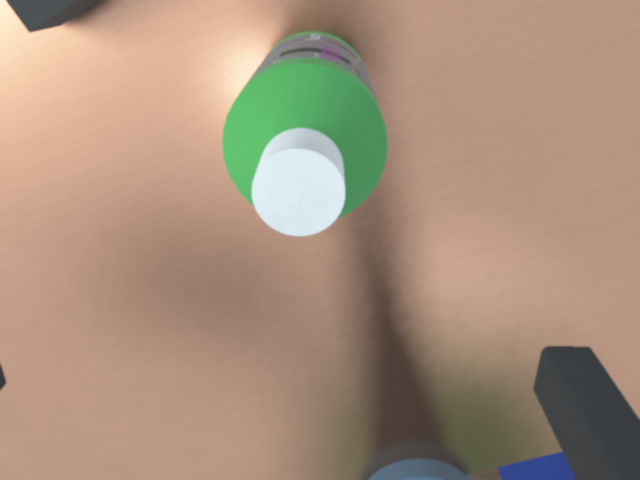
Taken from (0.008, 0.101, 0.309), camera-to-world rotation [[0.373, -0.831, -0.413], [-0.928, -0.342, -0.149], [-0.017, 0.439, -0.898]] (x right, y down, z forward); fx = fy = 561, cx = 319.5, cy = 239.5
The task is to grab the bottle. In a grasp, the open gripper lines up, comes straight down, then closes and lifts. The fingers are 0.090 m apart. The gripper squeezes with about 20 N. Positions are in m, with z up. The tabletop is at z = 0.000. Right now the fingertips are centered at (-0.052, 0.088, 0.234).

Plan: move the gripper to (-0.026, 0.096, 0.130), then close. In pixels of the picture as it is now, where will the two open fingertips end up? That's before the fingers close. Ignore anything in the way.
(161, 82) and (449, 83)

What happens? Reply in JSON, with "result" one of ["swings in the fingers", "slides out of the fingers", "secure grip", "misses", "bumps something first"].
{"result": "misses"}
